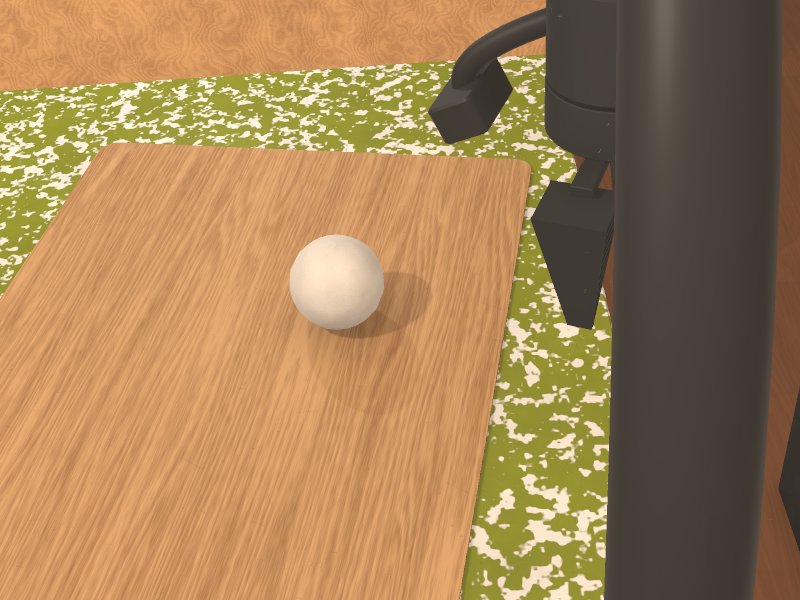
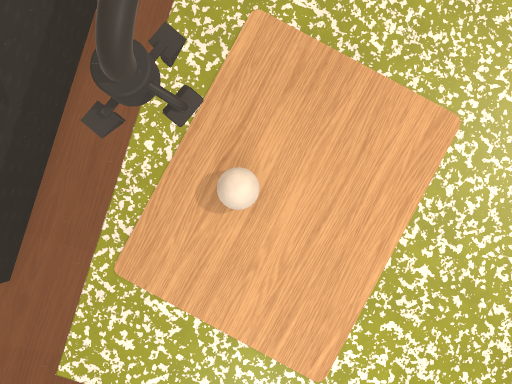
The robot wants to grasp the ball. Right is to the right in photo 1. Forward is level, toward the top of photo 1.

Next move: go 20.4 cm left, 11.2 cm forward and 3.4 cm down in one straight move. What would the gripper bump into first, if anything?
Nothing
